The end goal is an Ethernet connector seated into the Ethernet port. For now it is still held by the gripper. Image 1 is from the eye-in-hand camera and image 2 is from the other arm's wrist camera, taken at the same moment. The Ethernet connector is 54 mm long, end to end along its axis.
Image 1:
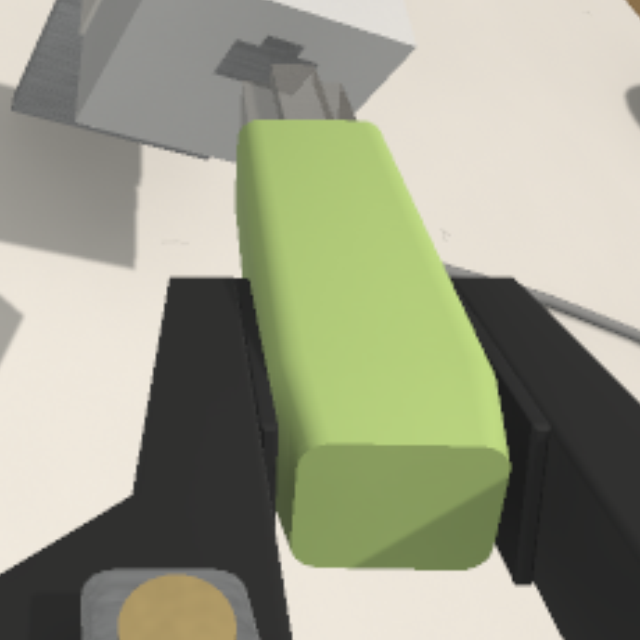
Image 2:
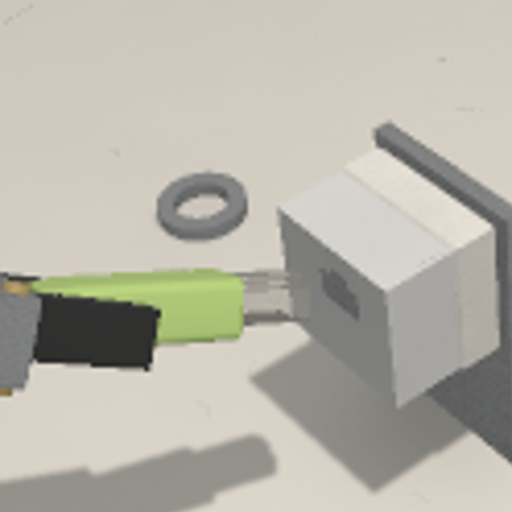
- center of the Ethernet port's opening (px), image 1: x=265, y=68
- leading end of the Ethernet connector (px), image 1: x=289, y=106
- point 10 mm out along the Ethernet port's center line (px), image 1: x=272, y=128
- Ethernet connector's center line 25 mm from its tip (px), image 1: x=321, y=225
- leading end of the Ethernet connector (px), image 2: x=295, y=299
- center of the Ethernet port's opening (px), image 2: x=340, y=294
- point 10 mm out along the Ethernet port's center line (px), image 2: x=300, y=318
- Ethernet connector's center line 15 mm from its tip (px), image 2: x=227, y=303
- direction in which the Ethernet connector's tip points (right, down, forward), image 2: [0.86, -0.02, 0.52]
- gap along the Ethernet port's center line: 10.3 mm
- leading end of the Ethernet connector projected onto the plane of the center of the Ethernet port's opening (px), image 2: x=336, y=275
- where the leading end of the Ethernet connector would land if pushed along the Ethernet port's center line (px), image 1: x=281, y=43
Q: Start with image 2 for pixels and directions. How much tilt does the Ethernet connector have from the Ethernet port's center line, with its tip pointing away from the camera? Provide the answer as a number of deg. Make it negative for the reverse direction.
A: 10
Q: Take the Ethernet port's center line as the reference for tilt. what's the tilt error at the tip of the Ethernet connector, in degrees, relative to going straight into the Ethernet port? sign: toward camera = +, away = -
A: -10°
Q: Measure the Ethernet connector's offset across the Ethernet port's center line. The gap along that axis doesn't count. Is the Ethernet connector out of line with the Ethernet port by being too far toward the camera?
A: Yes
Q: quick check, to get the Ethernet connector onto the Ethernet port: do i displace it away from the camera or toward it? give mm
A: away from the camera, 3.4 mm
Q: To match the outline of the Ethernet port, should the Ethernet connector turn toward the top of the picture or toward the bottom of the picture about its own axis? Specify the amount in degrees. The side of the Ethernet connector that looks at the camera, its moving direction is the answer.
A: 23° down
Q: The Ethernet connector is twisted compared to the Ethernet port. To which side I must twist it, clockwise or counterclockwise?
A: Clockwise
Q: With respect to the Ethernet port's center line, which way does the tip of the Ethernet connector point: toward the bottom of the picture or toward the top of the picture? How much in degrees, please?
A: 23° down
